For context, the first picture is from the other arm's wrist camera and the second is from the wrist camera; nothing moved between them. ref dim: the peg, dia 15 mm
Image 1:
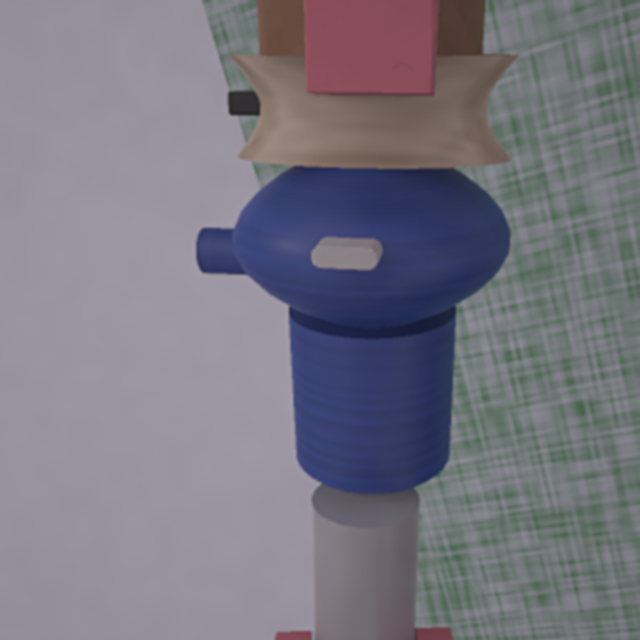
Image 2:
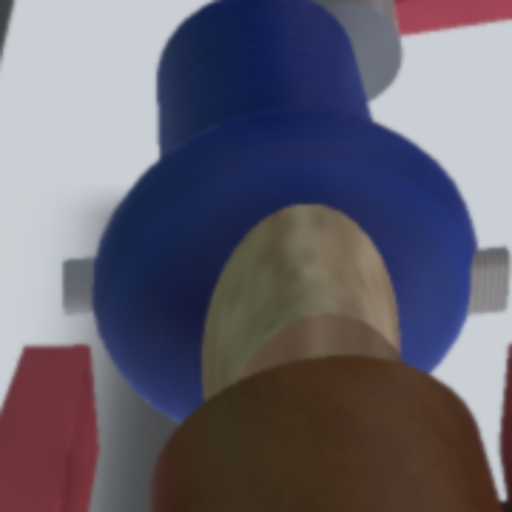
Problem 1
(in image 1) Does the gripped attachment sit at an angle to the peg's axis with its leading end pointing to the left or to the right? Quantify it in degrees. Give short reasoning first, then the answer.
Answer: Leading end at [372, 450]
30 mm back along its center line: [372, 256]
If it were straight, that would be at [375, 251]
The difference has a component of 3.6 px to the left
At about 7.42 px/mm, that's 3.6 / 7.42 = 0.5 mm
Its tail end leans asin(0.5 / 30) = 1° that way, so its leading end points to the right
Answer: right, 1 degree
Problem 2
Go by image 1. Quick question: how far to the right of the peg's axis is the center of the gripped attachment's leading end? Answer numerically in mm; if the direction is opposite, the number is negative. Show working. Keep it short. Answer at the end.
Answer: Leading end at [372, 450], peg at [365, 498]
Gap along the axis ≈ 2.5 mm
Pushed straight on, it lands at [372, 465]
Its miss has a component of 6.5 px to the right
Scale that way ≈ 6.9 px/mm
Offset = 6.5 / 6.9 = 0.9 mm
Answer: 0.9
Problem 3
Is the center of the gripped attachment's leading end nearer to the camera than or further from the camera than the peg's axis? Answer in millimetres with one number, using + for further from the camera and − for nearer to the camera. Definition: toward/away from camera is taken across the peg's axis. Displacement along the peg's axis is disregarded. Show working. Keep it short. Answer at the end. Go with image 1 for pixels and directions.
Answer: Image 1: leading end at [372, 450], peg at [365, 498]
Image 2: leading end at [256, 73], peg at [339, 57]
Let g be the gap along the axis, d the offset away from image 1's camera, and s the offset to the right in image 1
s ≈ 0.9 mm
In image 1 it looks 7.0 mm out along the axis: 0.87 g + 0.5 d = 7.0
In image 2 it looks -9.6 mm across the axis (right is positive): -1.0 d - 0.04 s = -9.6
Solving: g = 2.5 mm, d = 9.6 mm
Answer: 9.6
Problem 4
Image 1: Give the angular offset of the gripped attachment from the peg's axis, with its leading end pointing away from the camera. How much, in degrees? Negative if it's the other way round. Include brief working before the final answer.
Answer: Leading end at [372, 450]
30 mm back along its center line: [372, 256]
If it were straight, that would be at [375, 251]
The difference has a component of 3.6 px nearer to the camera
At about 1.36 px/mm, that's 3.6 / 1.36 = 2.6 mm
Its tail end leans asin(2.6 / 30) = 5° that way, so its leading end points further from the camera
Answer: 5
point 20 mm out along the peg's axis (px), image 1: [367, 361]
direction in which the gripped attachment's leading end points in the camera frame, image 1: [0.00, 0.91, 0.41]
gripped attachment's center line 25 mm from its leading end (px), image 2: [279, 222]
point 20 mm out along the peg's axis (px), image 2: [349, 167]
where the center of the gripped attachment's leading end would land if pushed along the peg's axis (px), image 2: [256, 61]
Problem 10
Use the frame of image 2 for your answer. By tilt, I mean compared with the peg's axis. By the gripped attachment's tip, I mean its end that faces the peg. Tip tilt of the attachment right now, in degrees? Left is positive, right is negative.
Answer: +5°
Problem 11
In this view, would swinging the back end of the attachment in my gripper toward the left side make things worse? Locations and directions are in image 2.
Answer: No
